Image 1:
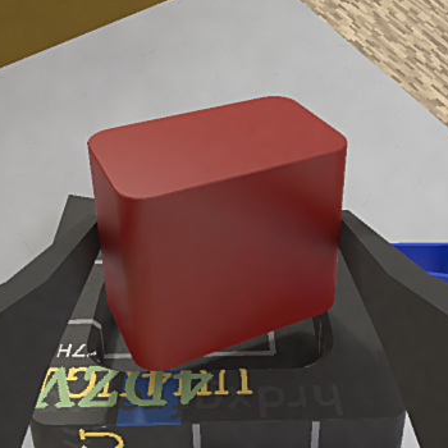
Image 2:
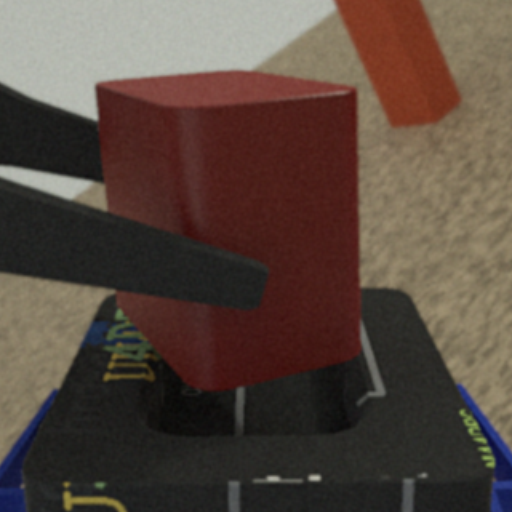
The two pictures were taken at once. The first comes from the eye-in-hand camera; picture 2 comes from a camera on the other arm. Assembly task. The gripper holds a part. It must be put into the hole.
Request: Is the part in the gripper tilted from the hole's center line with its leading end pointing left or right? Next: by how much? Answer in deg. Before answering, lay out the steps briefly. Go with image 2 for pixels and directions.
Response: Leading end at [229, 324]
30 mm back along its center line: [219, 170]
If it were straight, that would be at [225, 170]
The difference has a component of 6.2 px left
At about 5.54 px/mm, that's 6.2 / 5.54 = 1.1 mm
Its tail end leans asin(1.1 / 30) = 2° that way, so its leading end points right
Final answer: 2° right

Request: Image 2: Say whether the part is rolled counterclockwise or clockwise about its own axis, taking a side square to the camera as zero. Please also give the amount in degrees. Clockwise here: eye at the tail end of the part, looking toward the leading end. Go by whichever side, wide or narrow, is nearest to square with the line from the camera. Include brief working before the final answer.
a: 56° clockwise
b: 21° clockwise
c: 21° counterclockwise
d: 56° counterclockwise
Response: Across its leading end, its midline runs from [147, 341] to [304, 308]
Square to the camera, that would run from [144, 330] to [313, 318]
So it's rolled about 21° counterclockwise
Final answer: c

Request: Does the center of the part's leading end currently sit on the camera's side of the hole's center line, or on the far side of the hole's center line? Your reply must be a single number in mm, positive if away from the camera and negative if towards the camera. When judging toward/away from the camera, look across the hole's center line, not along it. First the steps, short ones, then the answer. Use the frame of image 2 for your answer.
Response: Image 2: leading end at [229, 324], hole at [253, 357]
Image 1: leading end at [220, 297], hole at [210, 311]
Let g be the gap along the axis, d the offset away from image 2's camera, and s the offset to the right in image 2
s ≈ -4.6 mm
In image 2 it looks 6.4 mm out along the axis: 0.91 g + 0.41 d + 0.01 s = 6.4
In image 1 it looks 2.5 mm across the axis (right is positive): -1.0 d + 0.01 s = 2.5
Solving: g = 8.2 mm, d = -2.5 mm
Final answer: -2.5

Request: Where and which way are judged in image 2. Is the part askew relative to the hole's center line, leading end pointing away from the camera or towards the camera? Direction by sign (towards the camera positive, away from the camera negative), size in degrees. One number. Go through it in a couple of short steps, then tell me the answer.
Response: Leading end at [229, 324]
30 mm back along its center line: [219, 170]
If it were straight, that would be at [225, 170]
The difference has a component of 0.1 px away from the camera
At about 1.13 px/mm, that's 0.1 / 1.13 = 0.1 mm
Its tail end leans asin(0.1 / 30) = 0° that way
Final answer: 0

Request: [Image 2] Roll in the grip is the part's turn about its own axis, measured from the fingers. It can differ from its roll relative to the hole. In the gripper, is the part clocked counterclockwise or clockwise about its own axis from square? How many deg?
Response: 24° counterclockwise

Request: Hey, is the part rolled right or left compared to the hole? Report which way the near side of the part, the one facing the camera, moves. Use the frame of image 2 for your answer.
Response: Right

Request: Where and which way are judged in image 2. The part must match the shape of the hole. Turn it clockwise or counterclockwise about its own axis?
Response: Clockwise
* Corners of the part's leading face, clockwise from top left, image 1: [101, 290], [280, 236], [344, 306], [141, 379]
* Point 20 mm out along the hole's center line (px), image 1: [209, 248]
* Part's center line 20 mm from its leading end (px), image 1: [219, 233]
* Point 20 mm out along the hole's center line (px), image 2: [252, 260]
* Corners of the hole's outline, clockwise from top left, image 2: [171, 306], [334, 304], [366, 428], [139, 431]
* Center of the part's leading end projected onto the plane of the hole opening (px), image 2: [229, 363]
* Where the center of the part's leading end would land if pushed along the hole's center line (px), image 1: [220, 323]

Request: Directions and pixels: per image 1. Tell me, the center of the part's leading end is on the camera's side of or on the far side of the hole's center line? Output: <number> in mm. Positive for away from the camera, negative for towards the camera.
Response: -4.6

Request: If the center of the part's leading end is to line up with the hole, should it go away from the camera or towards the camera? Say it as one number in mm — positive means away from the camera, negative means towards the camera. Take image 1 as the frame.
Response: 4.6

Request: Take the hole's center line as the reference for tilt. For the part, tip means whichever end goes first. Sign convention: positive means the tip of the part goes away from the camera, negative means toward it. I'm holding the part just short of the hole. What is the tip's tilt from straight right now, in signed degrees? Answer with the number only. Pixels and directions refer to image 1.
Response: 2

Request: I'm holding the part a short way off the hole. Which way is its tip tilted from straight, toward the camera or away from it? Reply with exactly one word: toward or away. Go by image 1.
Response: away
